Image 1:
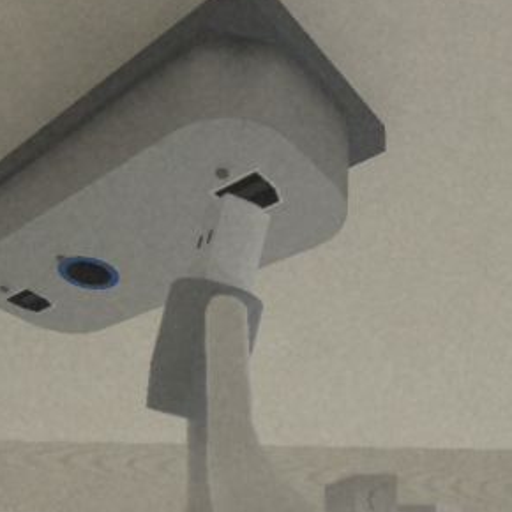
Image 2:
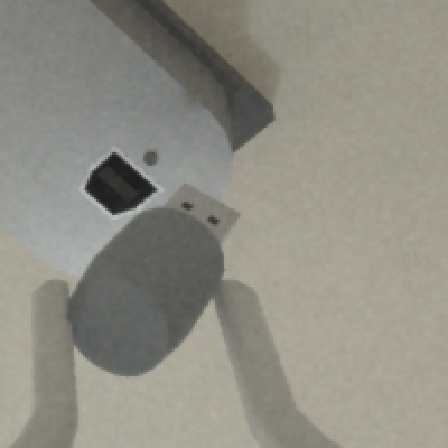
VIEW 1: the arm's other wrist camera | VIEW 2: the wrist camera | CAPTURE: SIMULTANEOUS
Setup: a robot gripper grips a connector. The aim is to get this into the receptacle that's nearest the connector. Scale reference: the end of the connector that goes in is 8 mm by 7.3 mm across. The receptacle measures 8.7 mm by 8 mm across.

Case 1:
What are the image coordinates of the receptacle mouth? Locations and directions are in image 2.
[117, 186]
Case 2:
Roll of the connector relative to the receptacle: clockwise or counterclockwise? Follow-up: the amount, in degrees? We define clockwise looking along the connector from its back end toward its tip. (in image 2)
Counterclockwise, 23.1 deg
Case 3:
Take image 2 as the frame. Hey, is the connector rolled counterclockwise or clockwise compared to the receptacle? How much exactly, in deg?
Counterclockwise, 23.1 deg
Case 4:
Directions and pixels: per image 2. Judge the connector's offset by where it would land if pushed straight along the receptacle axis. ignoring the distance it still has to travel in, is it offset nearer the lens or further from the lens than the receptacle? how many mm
nearer the lens, 3 mm
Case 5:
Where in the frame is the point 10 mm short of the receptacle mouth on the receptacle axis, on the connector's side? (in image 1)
[245, 248]
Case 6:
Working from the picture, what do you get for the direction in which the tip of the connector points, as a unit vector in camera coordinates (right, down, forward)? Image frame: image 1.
[0.25, -0.97, 0.07]
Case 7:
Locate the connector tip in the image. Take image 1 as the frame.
[238, 208]
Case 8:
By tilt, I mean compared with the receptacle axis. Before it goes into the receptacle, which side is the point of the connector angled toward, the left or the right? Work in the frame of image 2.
It's angled toward the right.
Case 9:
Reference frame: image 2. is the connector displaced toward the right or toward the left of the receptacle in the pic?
toward the right
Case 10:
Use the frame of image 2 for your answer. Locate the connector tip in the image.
[201, 220]
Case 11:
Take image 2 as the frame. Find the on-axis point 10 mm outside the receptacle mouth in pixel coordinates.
[110, 223]
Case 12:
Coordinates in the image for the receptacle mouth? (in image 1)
[249, 195]
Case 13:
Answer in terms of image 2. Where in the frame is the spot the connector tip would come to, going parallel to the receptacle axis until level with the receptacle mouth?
[201, 176]
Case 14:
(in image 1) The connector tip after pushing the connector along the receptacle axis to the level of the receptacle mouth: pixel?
[244, 141]
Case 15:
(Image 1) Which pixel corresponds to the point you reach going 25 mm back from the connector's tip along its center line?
[194, 384]
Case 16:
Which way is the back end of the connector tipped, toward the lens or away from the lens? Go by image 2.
Toward the lens
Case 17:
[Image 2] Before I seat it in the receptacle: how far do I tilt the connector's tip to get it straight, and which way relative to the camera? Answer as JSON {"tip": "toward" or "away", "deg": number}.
{"tip": "toward", "deg": 7.4}
